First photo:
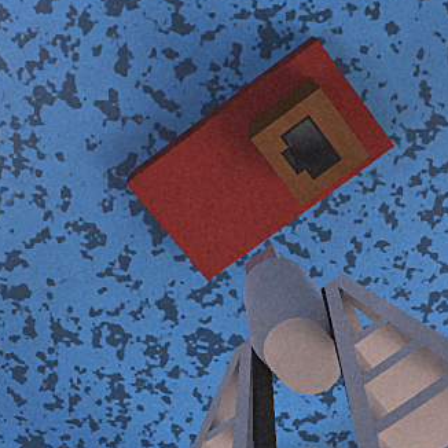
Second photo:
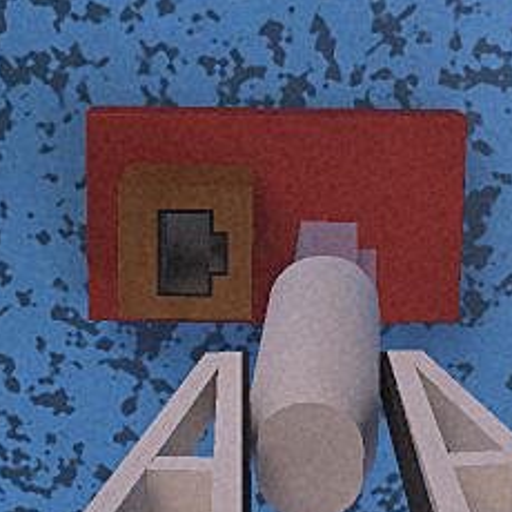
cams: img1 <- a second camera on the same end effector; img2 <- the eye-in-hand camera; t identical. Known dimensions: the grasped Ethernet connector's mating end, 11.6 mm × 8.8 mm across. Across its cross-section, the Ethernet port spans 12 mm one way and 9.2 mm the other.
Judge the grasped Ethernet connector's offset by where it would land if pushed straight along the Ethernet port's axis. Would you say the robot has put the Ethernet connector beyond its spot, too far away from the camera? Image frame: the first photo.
Yes
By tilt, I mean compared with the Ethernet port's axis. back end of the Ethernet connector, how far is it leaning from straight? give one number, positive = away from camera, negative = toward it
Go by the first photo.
-9°
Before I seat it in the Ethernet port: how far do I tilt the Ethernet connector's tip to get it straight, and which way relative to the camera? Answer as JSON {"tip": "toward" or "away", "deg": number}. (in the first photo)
{"tip": "toward", "deg": 9}
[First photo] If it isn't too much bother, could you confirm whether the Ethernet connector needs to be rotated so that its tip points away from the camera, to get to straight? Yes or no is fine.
No
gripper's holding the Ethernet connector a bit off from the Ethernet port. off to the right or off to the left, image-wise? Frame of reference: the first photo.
to the left
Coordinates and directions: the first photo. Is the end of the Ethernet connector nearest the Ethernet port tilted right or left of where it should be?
left
